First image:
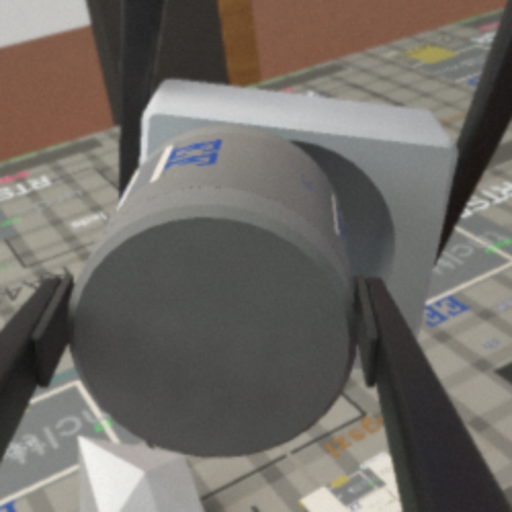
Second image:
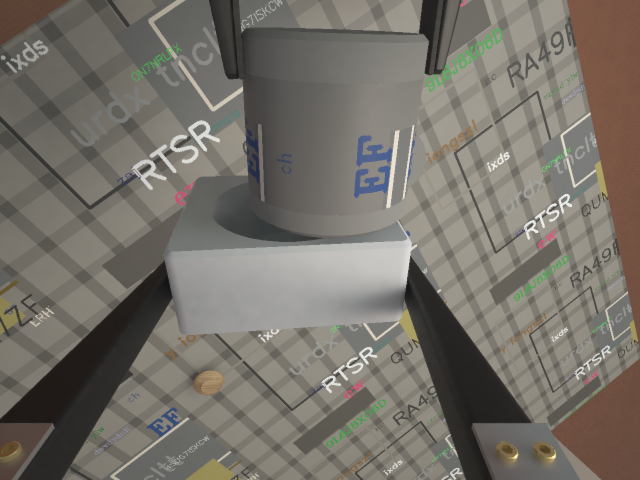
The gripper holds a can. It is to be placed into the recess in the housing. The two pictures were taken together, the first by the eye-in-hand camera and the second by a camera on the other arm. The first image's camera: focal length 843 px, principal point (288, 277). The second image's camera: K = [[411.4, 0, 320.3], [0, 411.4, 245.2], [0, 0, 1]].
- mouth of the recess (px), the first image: (281, 250)
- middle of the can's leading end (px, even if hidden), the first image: (232, 232)
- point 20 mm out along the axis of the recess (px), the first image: (282, 279)
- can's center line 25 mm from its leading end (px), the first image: (225, 268)
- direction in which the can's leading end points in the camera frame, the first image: [0.01, -0.43, 0.90]
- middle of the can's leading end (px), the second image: (327, 204)
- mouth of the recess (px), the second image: (291, 203)
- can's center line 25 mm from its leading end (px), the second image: (329, 145)
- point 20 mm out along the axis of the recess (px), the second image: (289, 157)
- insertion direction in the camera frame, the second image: [-0.01, 0.87, 0.50]
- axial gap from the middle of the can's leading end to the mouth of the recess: 1 mm
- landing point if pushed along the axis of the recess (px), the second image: (327, 206)
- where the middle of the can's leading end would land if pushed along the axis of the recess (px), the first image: (232, 230)
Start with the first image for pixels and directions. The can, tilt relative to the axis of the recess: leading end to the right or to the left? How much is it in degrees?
1° right
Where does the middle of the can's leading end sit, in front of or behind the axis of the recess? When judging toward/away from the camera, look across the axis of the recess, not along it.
in front
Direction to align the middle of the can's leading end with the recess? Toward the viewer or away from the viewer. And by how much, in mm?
5 mm away
